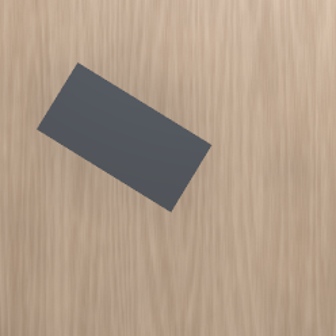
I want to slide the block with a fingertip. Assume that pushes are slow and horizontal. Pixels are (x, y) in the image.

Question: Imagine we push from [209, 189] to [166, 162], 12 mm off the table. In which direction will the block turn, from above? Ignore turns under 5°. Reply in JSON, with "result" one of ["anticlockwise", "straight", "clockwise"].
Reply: {"result": "straight"}
